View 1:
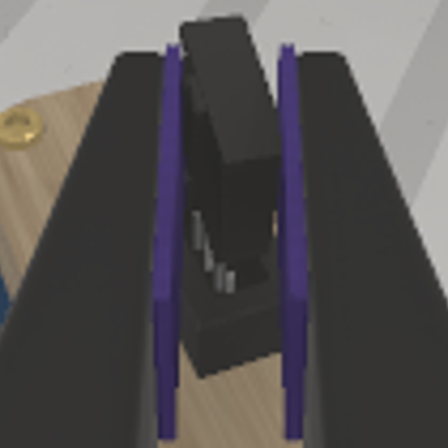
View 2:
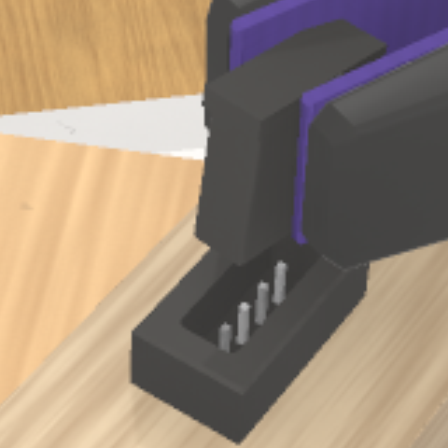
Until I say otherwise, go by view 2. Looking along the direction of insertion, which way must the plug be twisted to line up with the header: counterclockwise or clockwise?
counterclockwise
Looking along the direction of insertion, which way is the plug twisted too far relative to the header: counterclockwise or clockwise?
clockwise
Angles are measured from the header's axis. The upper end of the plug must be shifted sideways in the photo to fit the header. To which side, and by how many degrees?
Left, 4.4°
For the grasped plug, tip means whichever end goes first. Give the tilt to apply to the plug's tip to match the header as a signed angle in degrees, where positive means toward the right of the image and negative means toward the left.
+4.4°
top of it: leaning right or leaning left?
right
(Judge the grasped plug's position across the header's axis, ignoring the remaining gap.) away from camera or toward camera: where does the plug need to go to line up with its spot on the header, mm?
toward camera, 1.9 mm
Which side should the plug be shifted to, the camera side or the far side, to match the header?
The camera side, 1.9 mm.
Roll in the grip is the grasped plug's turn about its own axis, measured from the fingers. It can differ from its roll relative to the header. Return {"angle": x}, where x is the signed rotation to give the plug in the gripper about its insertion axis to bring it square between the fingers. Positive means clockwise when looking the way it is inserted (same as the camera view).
{"angle": 14.5}
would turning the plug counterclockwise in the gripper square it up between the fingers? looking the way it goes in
no
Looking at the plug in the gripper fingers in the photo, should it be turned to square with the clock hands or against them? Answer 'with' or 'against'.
with
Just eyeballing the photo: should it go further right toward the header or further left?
It should go further left.
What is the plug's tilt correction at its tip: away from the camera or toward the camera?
The tip needs 7.5° away from the camera.
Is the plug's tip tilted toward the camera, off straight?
Yes.
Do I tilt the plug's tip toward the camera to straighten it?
No.
